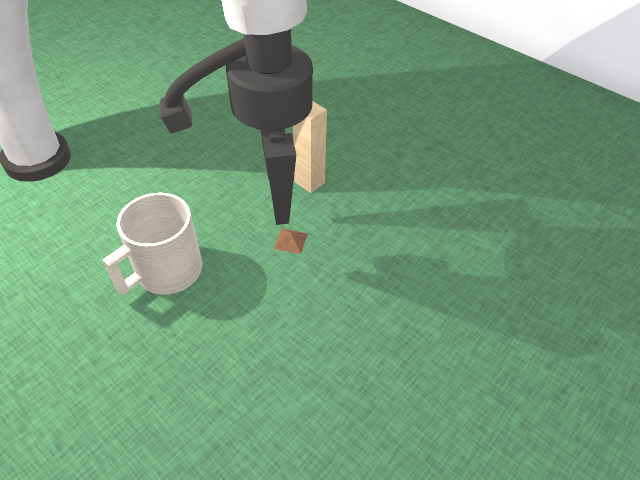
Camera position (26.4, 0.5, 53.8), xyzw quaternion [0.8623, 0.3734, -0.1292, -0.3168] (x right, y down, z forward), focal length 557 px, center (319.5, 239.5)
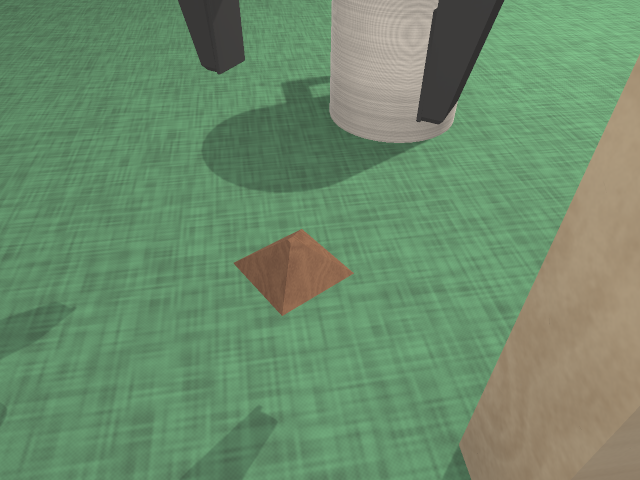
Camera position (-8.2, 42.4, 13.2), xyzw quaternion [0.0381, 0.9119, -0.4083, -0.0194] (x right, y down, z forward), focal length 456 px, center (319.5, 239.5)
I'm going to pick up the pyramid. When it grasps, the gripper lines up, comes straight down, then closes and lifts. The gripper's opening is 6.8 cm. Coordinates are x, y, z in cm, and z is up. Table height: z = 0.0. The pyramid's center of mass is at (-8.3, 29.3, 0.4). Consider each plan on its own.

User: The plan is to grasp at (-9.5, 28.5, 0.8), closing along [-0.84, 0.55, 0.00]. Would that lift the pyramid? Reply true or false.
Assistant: false

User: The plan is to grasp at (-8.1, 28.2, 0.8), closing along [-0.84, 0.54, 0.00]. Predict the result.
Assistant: It slips out of the fingers as they lift.
